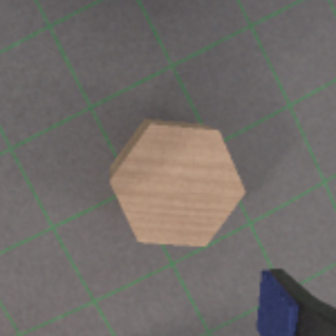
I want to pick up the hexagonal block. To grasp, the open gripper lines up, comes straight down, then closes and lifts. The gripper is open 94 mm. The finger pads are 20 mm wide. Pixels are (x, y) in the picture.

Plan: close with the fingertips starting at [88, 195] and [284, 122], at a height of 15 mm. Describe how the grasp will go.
It's held firmly, and lifts cleanly.
